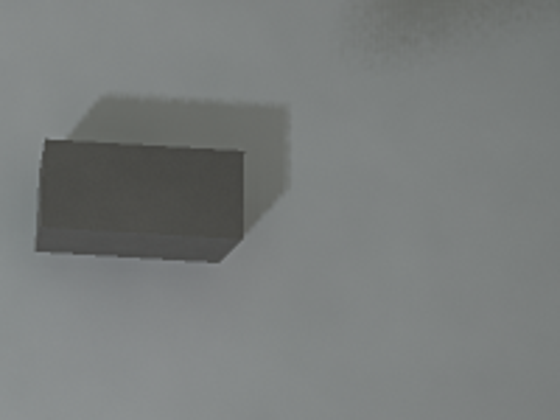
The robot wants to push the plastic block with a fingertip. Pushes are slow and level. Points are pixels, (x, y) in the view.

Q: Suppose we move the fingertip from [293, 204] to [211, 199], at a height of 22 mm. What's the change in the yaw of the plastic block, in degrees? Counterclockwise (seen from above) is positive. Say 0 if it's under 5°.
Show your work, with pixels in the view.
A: In the view, it goes mostly left.
The center of mass is at [135, 203]. Projected to the push's height, it's at [138, 196].
The push's line passes through the center of mass.
Pushing left, through the center of mass, slides it with almost no turn.
Answer: 0
